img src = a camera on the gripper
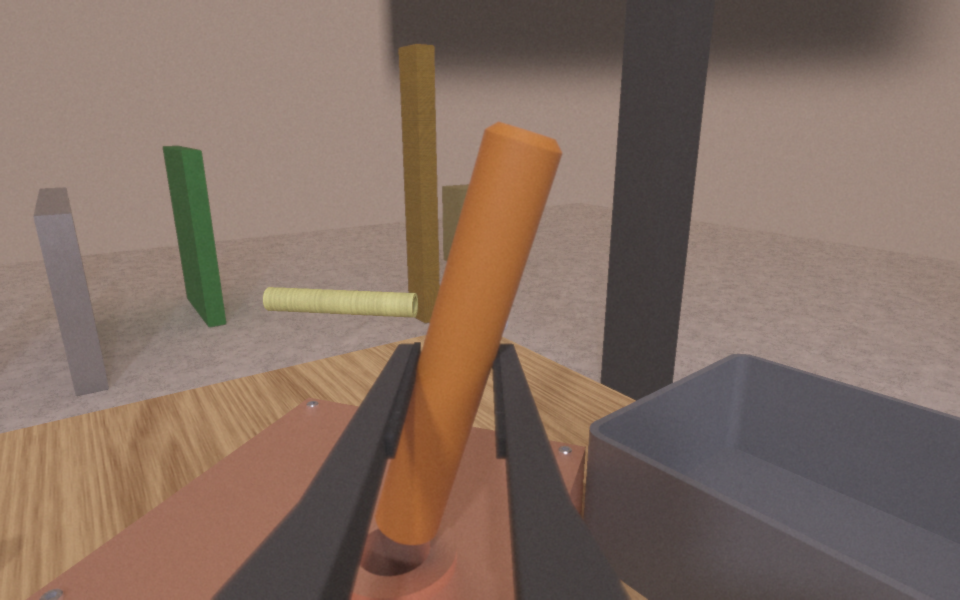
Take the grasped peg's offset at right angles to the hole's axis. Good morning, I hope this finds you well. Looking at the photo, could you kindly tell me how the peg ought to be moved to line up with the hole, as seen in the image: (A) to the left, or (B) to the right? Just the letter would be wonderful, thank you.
A
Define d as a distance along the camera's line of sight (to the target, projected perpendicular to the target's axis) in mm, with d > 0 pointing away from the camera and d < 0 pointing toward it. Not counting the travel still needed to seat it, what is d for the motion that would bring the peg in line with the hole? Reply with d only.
-2.4
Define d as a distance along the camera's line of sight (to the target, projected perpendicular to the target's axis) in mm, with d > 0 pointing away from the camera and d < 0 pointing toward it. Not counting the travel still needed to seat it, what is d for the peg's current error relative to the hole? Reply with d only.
2.4
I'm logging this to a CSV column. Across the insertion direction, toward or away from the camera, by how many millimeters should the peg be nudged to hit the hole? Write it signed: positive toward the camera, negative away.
2.4
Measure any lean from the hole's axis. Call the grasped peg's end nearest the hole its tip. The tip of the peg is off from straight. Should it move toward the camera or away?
toward
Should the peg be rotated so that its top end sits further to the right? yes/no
no
